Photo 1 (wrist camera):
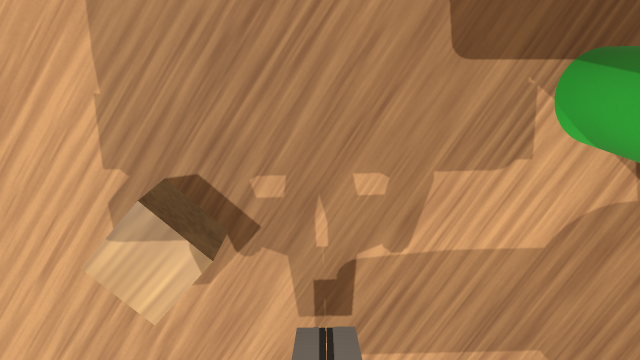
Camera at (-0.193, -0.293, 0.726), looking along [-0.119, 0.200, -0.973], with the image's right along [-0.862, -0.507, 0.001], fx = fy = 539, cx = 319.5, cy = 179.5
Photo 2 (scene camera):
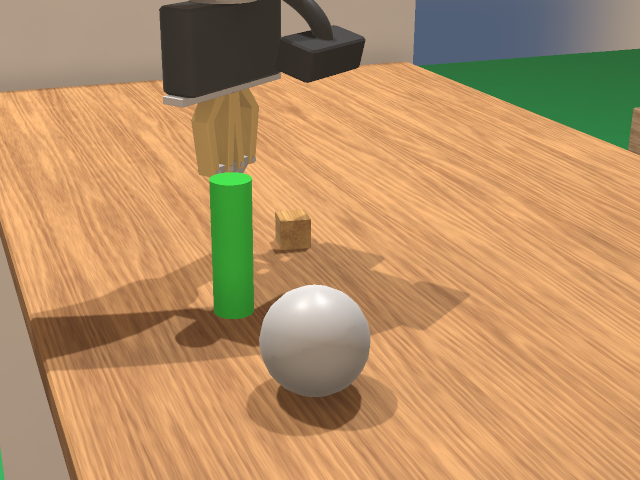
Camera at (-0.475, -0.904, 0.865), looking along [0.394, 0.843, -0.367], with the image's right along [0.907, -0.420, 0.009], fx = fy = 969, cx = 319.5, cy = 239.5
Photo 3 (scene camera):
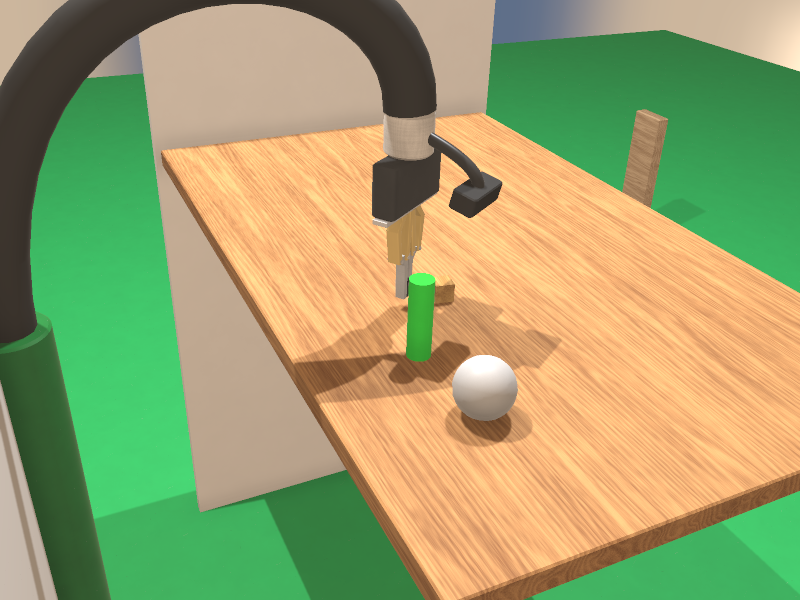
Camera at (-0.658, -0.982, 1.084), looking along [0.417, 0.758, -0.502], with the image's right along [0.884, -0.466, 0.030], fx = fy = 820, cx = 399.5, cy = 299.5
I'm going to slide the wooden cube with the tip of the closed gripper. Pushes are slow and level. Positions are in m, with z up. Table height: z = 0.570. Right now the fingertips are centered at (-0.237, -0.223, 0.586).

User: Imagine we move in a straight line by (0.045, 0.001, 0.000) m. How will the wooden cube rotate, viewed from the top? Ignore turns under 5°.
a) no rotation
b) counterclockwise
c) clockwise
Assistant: a

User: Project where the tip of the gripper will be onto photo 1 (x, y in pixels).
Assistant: (184, 273)

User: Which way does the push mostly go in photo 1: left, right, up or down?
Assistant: left
